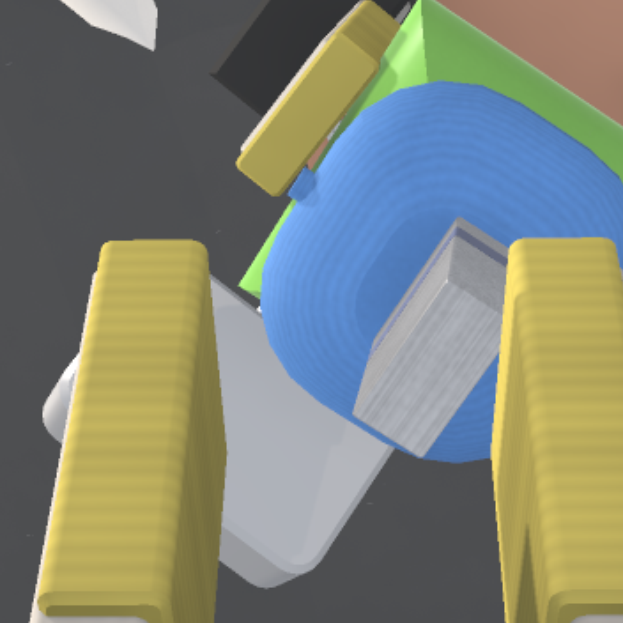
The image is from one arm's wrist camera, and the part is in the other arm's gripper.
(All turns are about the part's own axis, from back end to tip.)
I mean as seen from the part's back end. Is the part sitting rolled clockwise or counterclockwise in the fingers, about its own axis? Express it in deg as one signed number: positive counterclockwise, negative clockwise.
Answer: -6
